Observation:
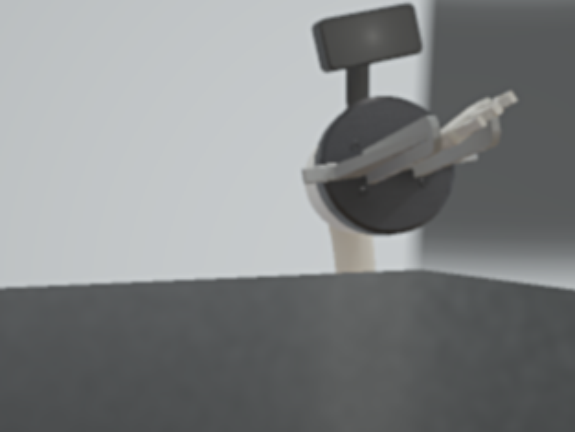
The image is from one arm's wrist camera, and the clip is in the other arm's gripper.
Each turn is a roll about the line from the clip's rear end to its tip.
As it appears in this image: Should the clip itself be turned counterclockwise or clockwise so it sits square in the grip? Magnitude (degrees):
29 degrees clockwise
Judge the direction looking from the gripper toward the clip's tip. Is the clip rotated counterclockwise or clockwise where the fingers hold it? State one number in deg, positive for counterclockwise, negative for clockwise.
-29
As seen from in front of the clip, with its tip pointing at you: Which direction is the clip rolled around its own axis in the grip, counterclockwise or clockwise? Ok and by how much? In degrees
29 degrees counterclockwise
